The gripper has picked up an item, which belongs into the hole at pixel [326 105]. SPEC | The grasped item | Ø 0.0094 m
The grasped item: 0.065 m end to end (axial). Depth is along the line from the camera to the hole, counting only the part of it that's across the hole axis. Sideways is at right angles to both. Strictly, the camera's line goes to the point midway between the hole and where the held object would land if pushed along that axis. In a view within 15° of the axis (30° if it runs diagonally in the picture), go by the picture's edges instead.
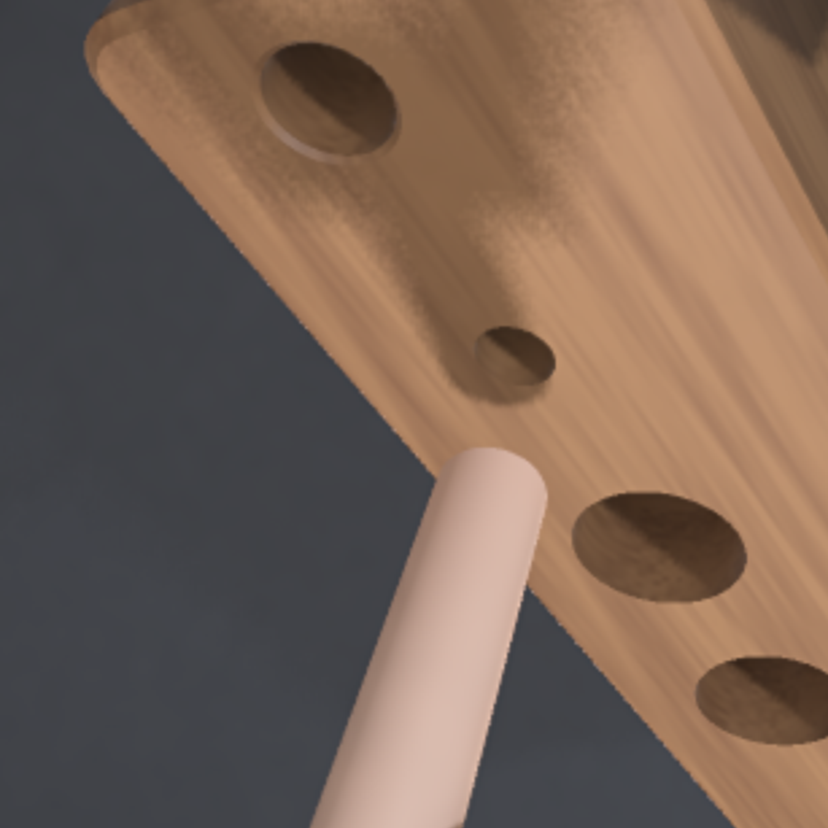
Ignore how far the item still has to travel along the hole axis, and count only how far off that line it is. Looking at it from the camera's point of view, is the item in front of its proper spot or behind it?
behind
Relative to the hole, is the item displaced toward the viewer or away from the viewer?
Away from the viewer
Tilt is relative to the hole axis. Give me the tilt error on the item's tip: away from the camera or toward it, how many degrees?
Away from the camera, 13°
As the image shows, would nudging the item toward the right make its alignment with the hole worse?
Yes
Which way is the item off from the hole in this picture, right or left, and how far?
Right, 23.1 mm
